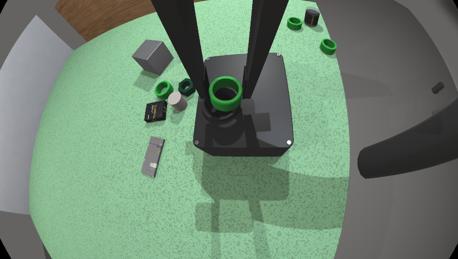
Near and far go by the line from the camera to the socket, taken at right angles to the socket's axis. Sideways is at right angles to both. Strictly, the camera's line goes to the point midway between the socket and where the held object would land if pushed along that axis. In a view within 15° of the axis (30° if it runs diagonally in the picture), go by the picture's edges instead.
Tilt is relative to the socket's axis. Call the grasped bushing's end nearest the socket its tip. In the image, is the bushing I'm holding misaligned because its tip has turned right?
No

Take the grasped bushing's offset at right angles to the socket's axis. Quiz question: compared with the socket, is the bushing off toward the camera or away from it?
Toward it

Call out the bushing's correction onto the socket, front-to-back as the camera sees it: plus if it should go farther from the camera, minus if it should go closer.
+4.6 mm

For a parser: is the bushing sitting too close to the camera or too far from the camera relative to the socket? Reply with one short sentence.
It is too close to the camera.

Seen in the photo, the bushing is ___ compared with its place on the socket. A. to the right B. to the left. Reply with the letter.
A

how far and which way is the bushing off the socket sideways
7.1 mm right
